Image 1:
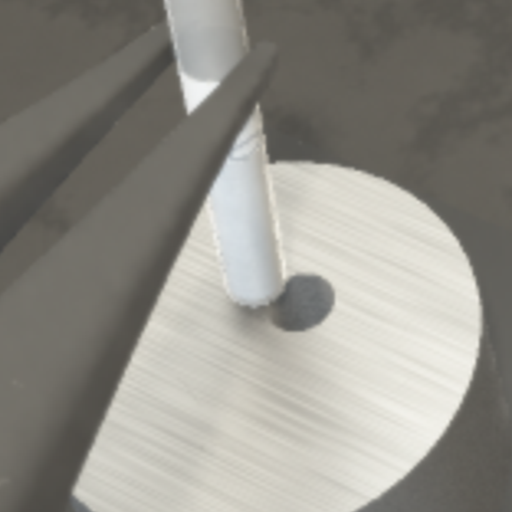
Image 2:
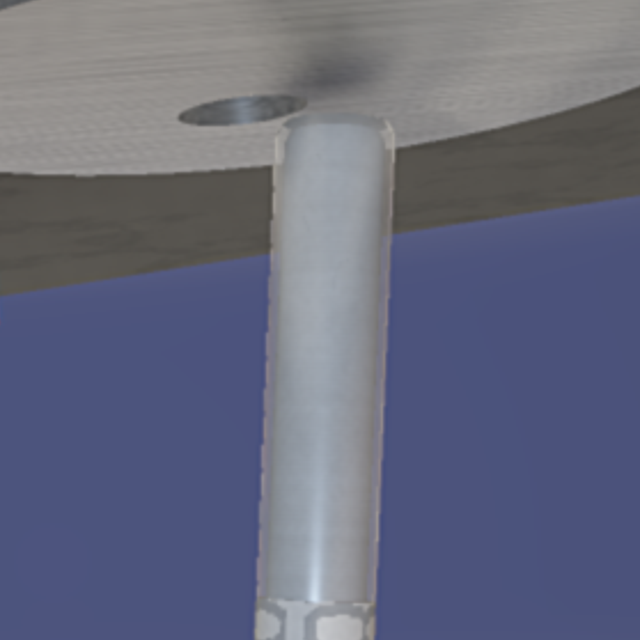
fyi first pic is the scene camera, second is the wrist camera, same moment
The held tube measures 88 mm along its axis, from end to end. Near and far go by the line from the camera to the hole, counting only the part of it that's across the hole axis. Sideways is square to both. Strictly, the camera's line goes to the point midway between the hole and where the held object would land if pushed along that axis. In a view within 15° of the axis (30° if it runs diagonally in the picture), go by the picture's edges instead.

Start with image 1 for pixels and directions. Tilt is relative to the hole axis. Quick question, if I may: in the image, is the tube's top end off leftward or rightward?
It is off 5° rightward.

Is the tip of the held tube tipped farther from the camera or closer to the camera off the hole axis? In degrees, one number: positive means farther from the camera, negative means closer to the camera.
5

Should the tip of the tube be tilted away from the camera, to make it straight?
No

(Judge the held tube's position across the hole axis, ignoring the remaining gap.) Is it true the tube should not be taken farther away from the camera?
Yes

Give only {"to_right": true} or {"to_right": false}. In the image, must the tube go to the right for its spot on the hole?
{"to_right": true}

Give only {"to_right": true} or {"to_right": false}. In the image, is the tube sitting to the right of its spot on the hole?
{"to_right": false}
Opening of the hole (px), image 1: (300, 302)
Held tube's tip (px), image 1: (255, 281)
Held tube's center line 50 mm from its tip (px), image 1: (224, 114)
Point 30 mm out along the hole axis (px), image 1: (264, 199)
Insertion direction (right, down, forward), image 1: [0.07, 0.68, 0.73]
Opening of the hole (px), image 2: (242, 111)
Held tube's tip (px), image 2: (335, 124)
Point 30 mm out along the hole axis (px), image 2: (270, 433)
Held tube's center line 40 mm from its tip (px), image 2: (317, 556)
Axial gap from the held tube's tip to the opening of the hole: 2 mm
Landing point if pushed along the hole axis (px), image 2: (333, 101)
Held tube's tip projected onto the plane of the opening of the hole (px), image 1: (258, 288)
